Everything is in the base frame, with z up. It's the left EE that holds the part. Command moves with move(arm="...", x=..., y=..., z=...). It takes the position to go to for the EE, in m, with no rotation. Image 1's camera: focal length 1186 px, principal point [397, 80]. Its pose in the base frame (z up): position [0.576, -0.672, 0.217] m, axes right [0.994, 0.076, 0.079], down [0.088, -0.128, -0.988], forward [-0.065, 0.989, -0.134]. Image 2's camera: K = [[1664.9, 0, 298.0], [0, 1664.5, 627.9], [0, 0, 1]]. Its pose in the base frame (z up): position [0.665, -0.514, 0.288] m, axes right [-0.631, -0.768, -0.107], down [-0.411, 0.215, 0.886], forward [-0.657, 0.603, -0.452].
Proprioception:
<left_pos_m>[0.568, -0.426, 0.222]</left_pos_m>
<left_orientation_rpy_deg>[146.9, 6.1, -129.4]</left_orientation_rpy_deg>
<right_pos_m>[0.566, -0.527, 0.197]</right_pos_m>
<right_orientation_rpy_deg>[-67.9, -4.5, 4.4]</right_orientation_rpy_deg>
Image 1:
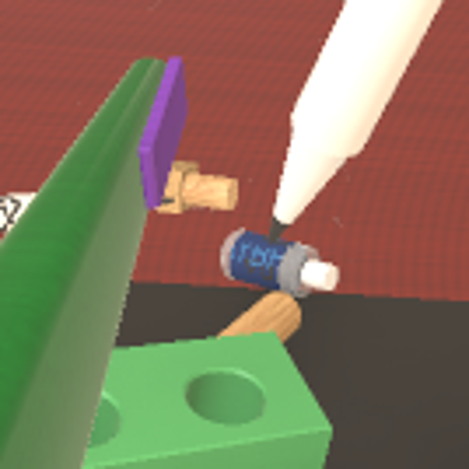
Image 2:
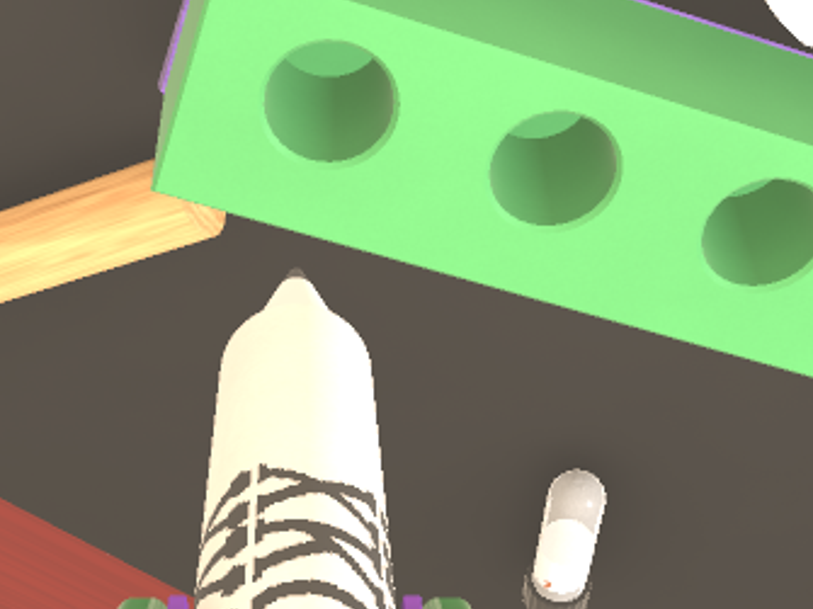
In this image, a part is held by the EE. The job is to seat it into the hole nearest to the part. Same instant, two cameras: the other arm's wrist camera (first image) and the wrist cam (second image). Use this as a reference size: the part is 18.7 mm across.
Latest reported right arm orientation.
[-67.9, -4.5, 4.4]
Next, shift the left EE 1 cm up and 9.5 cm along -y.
move(arm="left", x=0.568, y=-0.521, z=0.232)
